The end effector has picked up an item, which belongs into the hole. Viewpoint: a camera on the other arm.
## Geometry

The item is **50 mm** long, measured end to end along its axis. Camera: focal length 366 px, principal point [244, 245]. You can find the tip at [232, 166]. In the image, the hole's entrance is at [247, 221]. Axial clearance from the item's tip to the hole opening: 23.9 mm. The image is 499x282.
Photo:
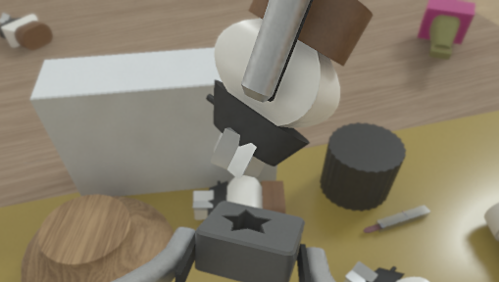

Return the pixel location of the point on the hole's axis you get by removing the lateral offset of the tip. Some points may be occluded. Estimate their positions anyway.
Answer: [255, 157]
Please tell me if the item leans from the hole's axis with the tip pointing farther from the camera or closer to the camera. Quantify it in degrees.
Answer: 0 deg
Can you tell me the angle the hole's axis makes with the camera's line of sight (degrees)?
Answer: 62
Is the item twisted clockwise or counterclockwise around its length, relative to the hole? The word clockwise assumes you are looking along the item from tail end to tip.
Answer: clockwise
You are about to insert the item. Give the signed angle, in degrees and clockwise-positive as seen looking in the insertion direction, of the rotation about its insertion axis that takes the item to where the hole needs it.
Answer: -20°
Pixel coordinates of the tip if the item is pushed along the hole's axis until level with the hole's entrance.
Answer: [225, 234]
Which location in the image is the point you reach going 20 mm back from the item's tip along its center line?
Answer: [262, 104]
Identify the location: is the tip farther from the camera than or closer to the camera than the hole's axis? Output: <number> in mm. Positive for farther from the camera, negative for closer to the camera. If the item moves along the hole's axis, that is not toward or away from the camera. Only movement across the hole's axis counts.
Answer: -11
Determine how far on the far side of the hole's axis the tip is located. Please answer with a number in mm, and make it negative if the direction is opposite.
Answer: -11
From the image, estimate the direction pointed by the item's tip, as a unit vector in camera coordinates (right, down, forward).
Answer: [-0.44, 0.76, 0.48]
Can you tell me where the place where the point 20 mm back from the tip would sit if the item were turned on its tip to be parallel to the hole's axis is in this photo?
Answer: [238, 97]
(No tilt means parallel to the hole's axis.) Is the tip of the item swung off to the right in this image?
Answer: No.
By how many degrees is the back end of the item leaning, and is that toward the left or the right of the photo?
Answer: 20°, toward the right.
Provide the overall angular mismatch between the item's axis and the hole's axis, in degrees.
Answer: 20
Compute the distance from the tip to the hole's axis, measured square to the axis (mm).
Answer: 13
